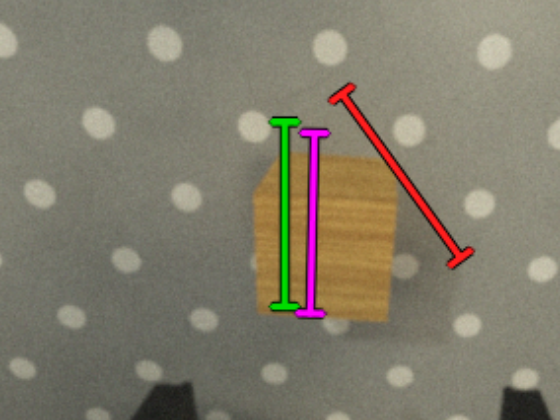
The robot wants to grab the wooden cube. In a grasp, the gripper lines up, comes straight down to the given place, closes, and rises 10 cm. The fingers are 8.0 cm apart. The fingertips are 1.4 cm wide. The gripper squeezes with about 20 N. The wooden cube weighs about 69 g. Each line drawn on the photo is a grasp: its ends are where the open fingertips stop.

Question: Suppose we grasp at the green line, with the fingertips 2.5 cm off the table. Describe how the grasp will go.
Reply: It's held firmly, and lifts cleanly.
